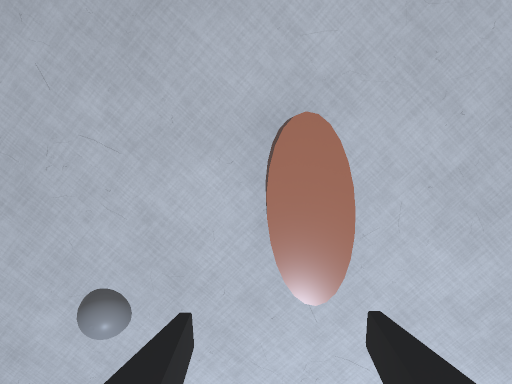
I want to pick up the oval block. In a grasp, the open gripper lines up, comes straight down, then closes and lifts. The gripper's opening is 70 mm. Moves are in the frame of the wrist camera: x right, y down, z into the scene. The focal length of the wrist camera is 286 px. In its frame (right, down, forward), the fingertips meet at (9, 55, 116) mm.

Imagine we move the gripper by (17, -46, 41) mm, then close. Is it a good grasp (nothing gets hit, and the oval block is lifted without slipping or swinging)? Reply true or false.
true

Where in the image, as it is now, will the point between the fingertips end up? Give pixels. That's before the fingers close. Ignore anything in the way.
(304, 208)
